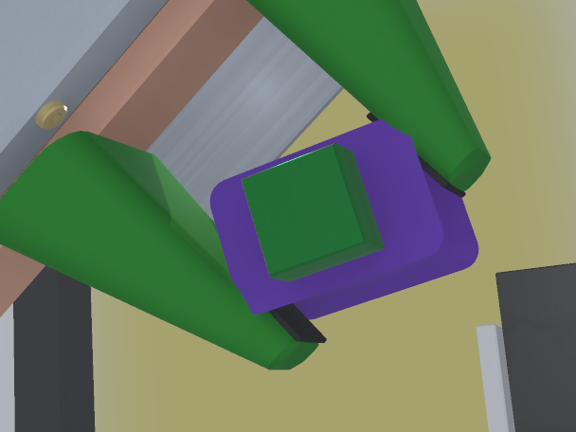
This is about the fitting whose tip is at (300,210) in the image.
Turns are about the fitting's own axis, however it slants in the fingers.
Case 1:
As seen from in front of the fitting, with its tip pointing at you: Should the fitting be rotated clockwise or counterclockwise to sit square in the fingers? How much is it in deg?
27 deg counterclockwise

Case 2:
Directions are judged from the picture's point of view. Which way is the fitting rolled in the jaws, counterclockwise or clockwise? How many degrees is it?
27 deg clockwise

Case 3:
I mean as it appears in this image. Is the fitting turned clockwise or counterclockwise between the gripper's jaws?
clockwise
